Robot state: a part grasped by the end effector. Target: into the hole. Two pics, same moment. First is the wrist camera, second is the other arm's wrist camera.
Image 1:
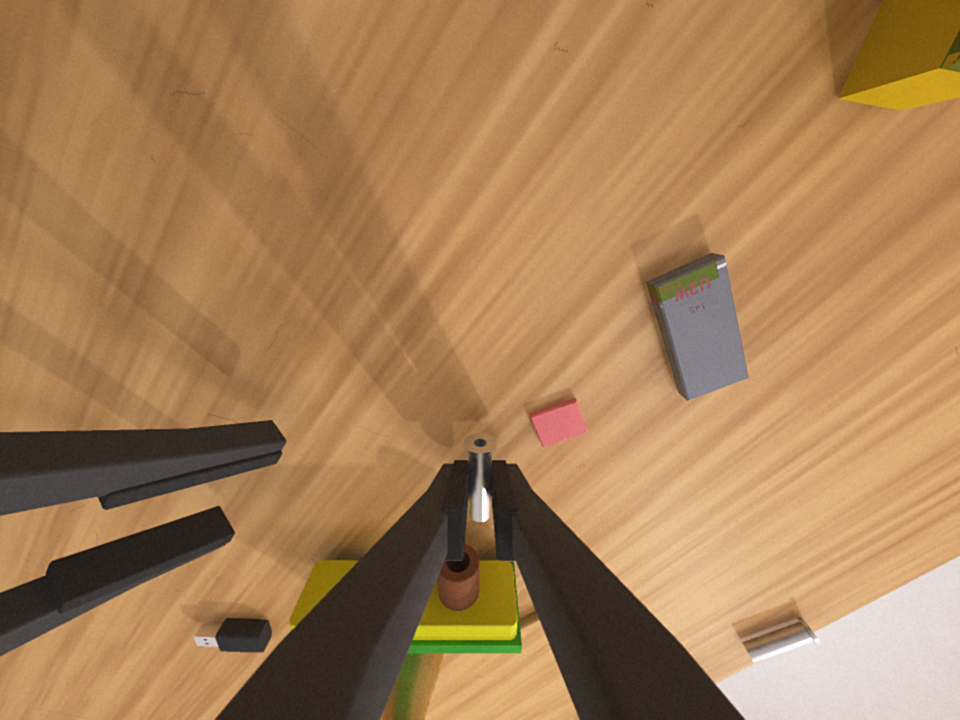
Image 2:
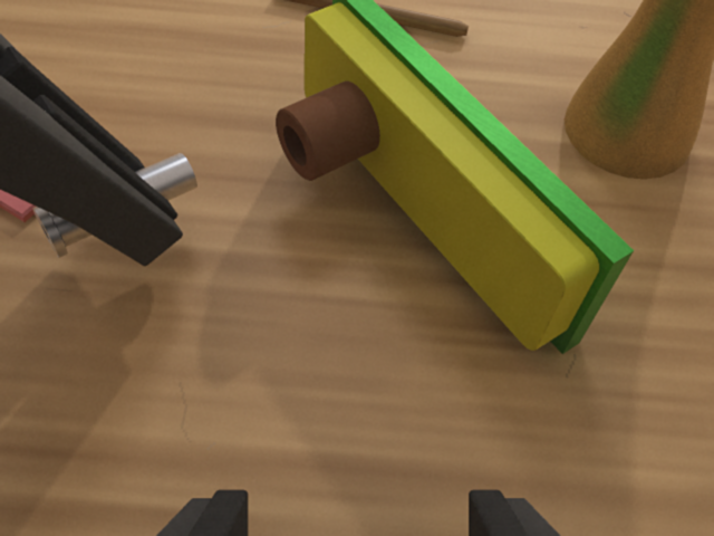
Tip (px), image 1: (479, 512)
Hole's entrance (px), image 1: (458, 561)
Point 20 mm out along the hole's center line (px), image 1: (456, 524)
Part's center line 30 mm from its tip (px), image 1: (480, 449)
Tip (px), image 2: (187, 170)
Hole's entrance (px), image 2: (294, 146)
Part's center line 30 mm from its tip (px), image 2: (59, 227)
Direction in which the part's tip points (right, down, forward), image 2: [0.82, -0.44, 0.36]
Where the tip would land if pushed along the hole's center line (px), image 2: (274, 131)
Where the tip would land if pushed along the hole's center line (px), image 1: (479, 553)
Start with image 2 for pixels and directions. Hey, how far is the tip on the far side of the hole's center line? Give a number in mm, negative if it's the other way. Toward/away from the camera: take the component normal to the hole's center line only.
8.0
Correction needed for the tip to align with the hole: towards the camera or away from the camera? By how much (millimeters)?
Towards, 8.0 mm
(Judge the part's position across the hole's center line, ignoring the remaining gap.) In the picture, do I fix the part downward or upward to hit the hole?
Fix it downward in the picture.
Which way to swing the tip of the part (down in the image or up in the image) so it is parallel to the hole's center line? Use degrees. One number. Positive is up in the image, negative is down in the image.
0.3
